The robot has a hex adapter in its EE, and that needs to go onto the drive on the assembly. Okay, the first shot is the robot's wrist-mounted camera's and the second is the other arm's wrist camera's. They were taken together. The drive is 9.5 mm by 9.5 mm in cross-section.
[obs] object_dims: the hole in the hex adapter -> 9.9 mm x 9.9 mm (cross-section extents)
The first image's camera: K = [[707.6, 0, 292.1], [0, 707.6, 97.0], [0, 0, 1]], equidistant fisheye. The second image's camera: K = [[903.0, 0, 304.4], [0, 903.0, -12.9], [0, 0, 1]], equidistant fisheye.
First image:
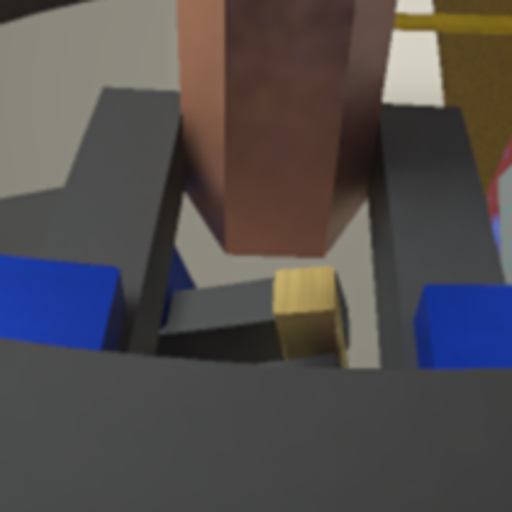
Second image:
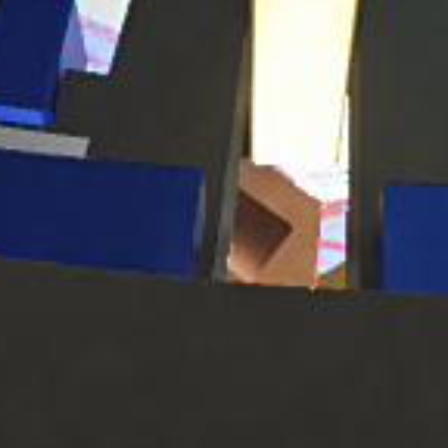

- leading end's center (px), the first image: [275, 199]
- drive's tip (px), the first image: [303, 289]
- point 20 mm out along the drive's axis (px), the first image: [284, 193]
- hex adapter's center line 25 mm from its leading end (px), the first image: [285, 33]
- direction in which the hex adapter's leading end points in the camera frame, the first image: [-0.05, 0.81, 0.59]
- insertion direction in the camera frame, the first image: [0.15, 0.84, 0.52]
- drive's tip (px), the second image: [296, 129]
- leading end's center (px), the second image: [242, 233]
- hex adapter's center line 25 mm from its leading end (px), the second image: [235, 279]
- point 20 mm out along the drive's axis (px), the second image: [290, 220]
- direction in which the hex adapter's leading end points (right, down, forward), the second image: [0.11, -0.54, -0.84]
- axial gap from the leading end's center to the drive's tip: 24.0 mm
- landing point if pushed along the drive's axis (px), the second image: [241, 127]
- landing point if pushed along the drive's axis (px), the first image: [301, 318]
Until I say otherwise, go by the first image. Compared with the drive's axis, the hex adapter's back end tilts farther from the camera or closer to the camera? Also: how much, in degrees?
closer, 6 degrees
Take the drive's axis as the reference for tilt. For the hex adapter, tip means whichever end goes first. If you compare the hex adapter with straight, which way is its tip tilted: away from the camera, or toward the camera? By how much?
Away from the camera, 6 degrees
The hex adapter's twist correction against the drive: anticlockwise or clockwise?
The twist correction is clockwise.
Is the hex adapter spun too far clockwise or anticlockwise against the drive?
anticlockwise
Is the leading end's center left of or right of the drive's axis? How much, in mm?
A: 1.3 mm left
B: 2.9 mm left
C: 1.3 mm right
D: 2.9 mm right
A
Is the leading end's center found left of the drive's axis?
yes
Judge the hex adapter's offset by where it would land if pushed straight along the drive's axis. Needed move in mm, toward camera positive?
-5.9 mm
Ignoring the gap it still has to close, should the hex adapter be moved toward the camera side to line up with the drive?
No
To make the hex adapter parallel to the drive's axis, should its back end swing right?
no
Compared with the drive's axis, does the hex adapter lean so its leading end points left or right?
left
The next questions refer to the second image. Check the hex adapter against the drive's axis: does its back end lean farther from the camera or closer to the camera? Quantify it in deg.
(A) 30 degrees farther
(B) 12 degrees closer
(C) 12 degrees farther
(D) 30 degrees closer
C
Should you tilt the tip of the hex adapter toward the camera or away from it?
away
